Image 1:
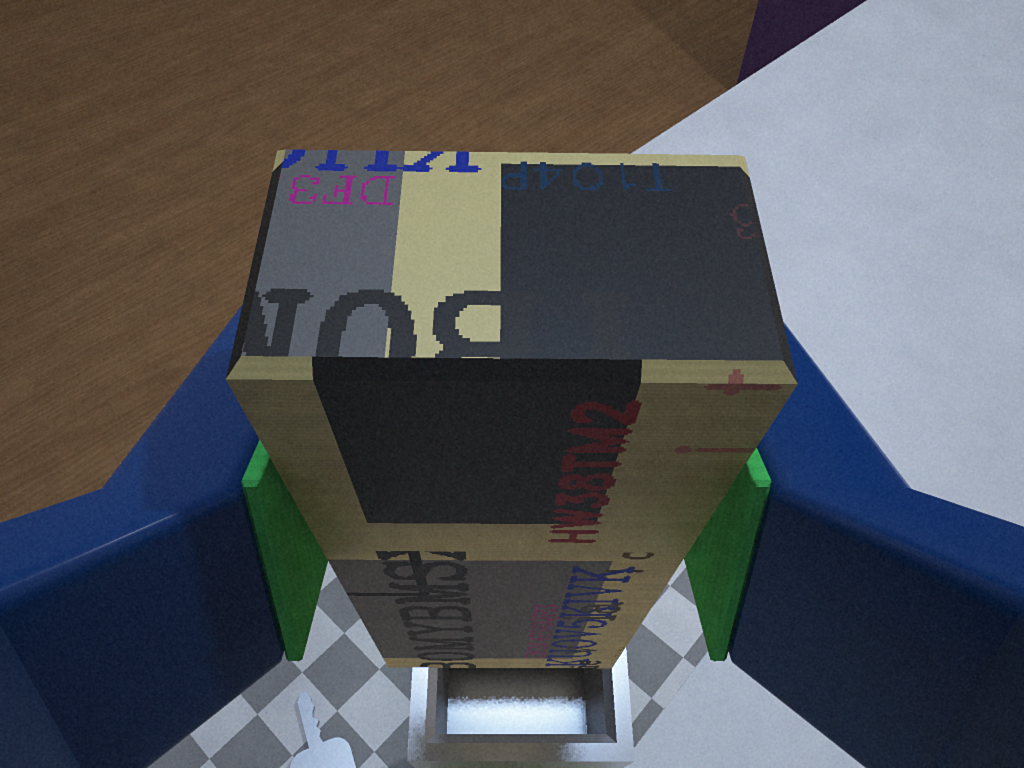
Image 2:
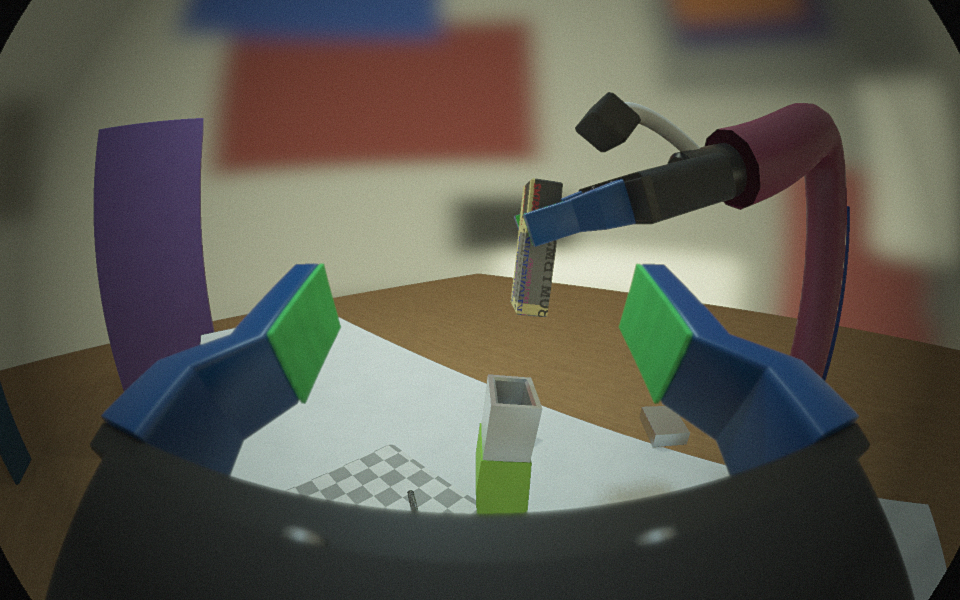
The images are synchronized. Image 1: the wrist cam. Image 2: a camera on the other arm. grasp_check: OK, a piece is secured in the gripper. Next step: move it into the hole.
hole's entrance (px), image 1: [520, 676]
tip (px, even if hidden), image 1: [500, 605]
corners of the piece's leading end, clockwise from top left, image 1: [404, 551], [597, 552], [604, 662], [396, 662]
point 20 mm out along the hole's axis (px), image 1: [522, 658]
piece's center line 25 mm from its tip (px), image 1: [502, 551]
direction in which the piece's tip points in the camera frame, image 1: [-0.02, 0.52, 0.86]
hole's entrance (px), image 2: [513, 390]
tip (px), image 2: [527, 310]
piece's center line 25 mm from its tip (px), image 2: [532, 272]
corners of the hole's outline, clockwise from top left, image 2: [495, 377], [525, 380], [533, 404], [498, 401]
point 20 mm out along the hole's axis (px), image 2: [517, 365]
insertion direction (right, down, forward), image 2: [-0.11, 0.97, 0.21]
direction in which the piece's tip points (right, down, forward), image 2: [-0.10, 0.97, 0.20]
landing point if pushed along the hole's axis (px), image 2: [514, 393]
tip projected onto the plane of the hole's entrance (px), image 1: [500, 677]

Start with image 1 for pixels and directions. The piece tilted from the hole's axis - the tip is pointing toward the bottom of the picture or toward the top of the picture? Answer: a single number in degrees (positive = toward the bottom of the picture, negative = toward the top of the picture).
1

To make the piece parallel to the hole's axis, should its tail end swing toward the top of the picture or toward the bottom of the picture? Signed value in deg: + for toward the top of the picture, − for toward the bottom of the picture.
-1

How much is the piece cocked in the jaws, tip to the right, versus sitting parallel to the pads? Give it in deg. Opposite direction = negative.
-1

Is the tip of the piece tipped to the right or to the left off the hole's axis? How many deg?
1 degree left

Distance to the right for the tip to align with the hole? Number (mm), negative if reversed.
4.4

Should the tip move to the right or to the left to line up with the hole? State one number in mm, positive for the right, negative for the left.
4.4
